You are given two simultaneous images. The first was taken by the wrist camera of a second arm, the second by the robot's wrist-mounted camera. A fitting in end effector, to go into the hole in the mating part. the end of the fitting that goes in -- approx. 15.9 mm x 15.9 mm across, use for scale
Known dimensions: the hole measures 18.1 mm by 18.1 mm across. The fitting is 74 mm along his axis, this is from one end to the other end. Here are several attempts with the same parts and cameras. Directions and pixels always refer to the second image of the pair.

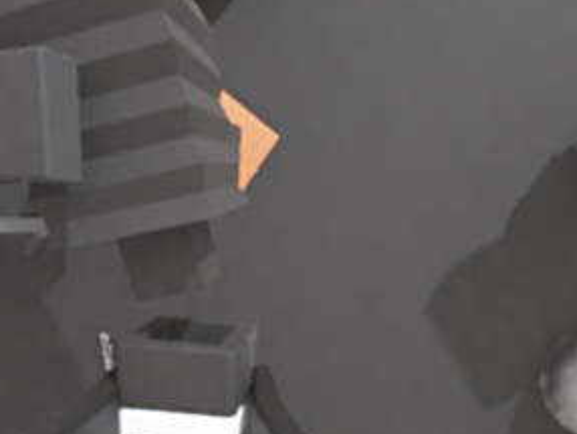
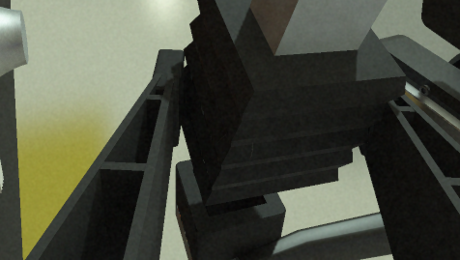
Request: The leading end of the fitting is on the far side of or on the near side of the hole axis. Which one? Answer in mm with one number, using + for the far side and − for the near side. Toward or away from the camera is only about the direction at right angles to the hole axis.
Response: -1.2

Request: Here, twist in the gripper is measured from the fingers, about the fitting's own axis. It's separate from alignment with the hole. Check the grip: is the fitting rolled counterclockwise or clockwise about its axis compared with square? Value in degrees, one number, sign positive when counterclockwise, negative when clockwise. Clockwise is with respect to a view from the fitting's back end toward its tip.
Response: 19

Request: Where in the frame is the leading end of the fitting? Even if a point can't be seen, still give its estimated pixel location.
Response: (239, 163)

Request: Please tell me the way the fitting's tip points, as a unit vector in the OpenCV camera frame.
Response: [-0.21, 0.72, 0.66]

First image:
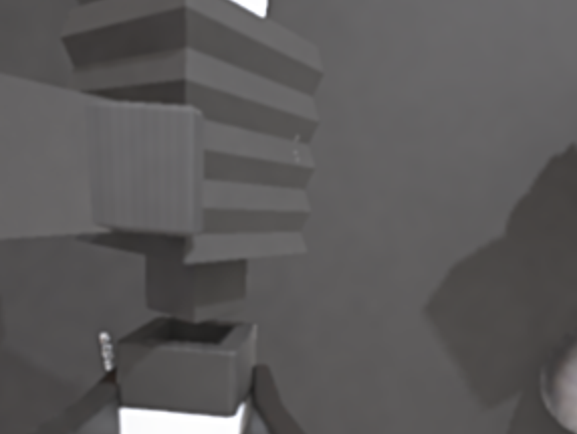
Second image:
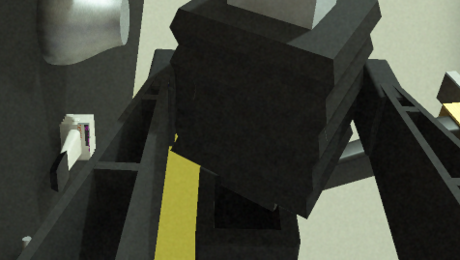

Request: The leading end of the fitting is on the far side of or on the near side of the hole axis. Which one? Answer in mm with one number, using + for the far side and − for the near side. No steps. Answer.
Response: 2.4

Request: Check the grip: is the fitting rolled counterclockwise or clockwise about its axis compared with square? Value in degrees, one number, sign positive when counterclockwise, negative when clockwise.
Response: -31

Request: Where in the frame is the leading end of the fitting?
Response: (260, 180)

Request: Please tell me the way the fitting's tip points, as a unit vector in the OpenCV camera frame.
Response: [-0.04, 0.87, 0.49]
